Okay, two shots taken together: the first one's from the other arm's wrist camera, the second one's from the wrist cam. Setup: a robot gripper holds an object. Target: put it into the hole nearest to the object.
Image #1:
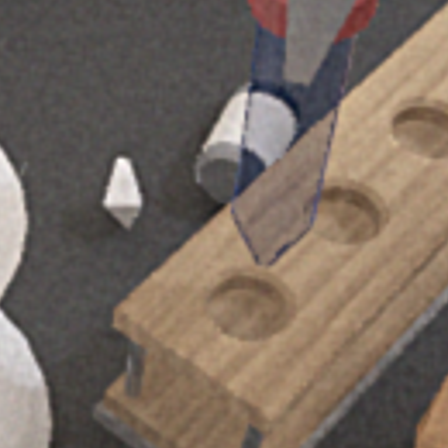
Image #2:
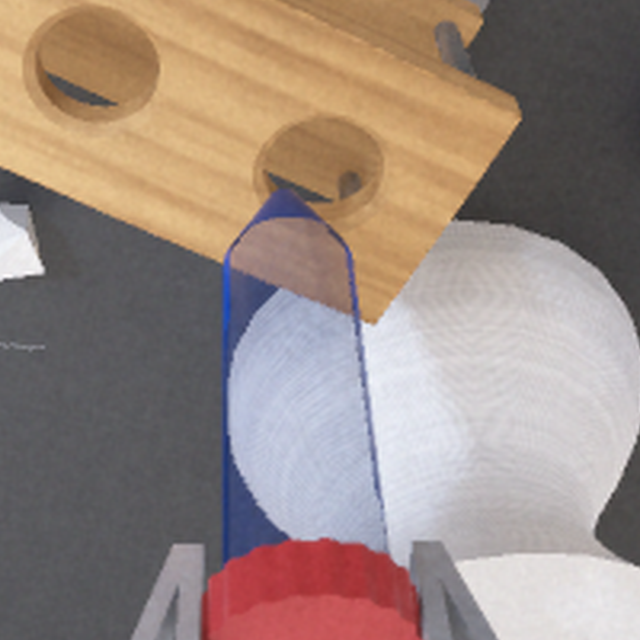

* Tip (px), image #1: (264, 260)
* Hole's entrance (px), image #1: (249, 303)
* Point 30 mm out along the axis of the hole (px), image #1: (270, 226)
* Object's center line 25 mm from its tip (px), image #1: (276, 192)
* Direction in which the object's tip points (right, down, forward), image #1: [0.05, 0.56, 0.83]
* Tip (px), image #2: (283, 200)
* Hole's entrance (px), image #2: (324, 176)
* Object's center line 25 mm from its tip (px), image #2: (290, 299)
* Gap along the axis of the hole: 9.5 mm
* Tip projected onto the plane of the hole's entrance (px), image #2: (282, 170)
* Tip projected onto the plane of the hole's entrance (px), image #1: (258, 283)
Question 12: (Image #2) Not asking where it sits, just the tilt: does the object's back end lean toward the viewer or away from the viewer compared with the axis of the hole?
Away
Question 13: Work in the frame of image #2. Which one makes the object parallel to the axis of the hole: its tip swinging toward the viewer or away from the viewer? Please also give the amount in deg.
3° away
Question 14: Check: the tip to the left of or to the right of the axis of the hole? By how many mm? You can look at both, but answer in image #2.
7.1 mm left
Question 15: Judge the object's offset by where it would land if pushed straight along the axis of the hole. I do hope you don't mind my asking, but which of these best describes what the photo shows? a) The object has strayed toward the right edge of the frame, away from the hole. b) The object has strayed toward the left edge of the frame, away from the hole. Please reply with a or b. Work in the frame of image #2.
b
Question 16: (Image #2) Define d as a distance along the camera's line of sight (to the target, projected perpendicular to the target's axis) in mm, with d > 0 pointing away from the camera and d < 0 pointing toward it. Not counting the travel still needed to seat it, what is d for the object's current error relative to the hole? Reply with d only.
-1.8
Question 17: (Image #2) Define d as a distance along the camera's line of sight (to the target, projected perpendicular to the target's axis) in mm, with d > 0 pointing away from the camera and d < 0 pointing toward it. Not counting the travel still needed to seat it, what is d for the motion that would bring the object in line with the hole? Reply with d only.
1.8
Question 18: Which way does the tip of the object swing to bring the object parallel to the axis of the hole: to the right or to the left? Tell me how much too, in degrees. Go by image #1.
3° left
